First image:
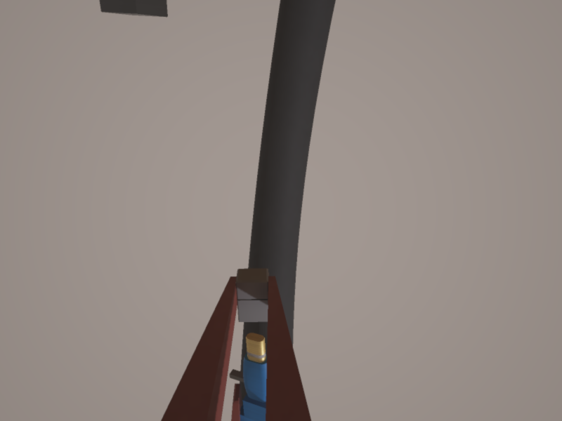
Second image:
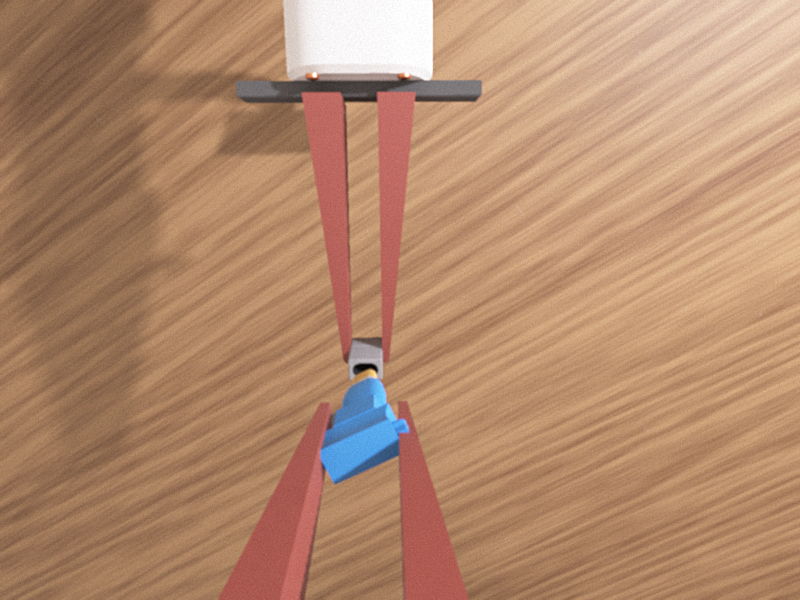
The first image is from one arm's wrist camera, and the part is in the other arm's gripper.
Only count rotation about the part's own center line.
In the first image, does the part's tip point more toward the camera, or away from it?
Toward
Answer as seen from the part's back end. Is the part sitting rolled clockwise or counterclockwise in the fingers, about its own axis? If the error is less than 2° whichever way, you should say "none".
Counterclockwise
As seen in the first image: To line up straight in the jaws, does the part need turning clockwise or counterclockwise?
Counterclockwise
